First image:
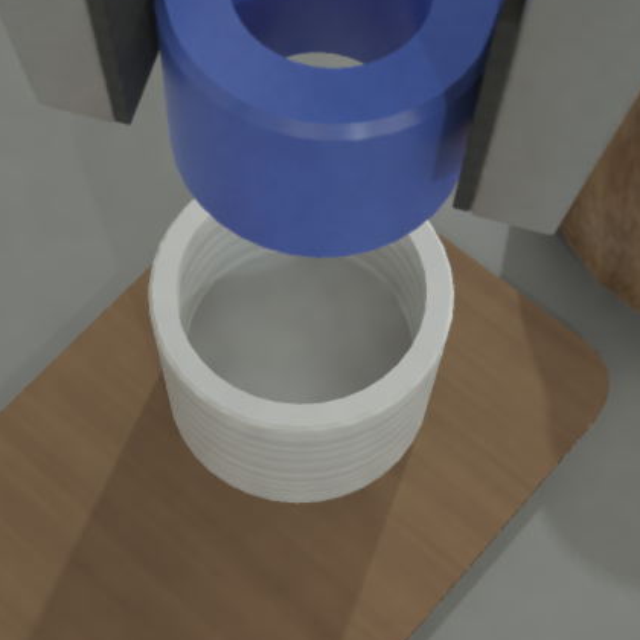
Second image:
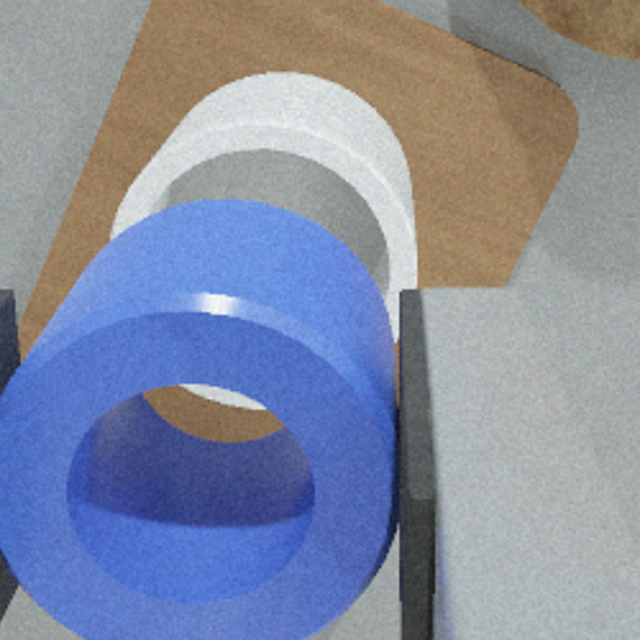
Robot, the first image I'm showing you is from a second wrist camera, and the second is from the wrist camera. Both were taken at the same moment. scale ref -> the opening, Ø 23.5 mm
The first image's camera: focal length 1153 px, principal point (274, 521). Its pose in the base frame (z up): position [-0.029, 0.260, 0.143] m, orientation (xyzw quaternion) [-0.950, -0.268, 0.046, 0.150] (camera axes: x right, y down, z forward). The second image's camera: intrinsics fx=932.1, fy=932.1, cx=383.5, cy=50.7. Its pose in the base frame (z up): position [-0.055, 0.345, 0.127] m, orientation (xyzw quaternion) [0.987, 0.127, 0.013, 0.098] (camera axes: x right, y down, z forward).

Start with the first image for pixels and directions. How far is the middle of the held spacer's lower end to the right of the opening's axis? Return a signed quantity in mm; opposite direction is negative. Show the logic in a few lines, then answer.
Leading end at (319, 124), opening at (301, 288)
Gap along the axis ≈ 20.3 mm
Pushed straight in, it lands at (313, 262)
Its miss has a component of 11.0 px right
Scale that way ≈ 10.67 px/mm
Offset = 11.0 / 10.67 = 1.0 mm
=> 1.0
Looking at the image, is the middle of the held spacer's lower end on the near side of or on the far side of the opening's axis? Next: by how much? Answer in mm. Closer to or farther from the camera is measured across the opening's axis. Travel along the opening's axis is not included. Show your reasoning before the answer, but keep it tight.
The first image: leading end at (319, 124), opening at (301, 288)
The second image: leading end at (228, 356), opening at (262, 271)
Let g be the gap along the axis, d the offset away from the first image's camera, and s the offset to the right in the first image
s ≈ 1.0 mm
In the first image it looks 12.4 mm out along the axis: 0.49 g + 0.87 d - 0.01 s = 12.4
In the second image it looks 6.1 mm out along the axis: 0.43 g - 0.77 d - 0.47 s = 6.1
Solving: g = 20.3 mm, d = 2.8 mm
=> 2.8 mm to the far side
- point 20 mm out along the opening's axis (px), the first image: (304, 157)
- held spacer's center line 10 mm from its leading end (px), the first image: (327, 33)
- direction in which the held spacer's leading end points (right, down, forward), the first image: [-0.02, 0.30, 0.95]
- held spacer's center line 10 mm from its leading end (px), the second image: (205, 443)
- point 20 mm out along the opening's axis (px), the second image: (226, 392)
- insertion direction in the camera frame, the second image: [0.00, -0.20, 0.98]
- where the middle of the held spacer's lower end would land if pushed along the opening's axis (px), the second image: (265, 241)
